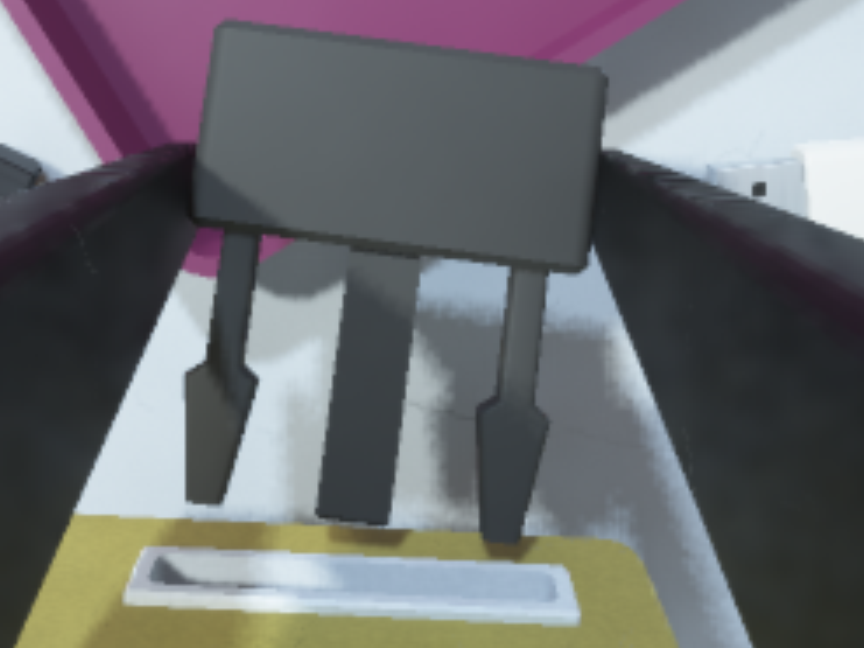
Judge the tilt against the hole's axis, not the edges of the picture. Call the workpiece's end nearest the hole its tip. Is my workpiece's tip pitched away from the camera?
No.

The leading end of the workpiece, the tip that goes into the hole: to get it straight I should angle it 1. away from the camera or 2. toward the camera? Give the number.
1

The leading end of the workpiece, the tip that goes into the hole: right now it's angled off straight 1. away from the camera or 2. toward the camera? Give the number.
2

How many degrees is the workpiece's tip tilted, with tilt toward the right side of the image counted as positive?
-5°

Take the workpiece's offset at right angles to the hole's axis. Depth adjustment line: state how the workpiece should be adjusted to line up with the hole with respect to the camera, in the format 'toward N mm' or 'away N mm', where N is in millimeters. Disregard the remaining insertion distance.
toward 6.6 mm

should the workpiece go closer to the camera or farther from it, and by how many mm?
closer to the camera, 6.6 mm

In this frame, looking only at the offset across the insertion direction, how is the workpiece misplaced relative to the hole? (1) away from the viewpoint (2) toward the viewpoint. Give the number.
1
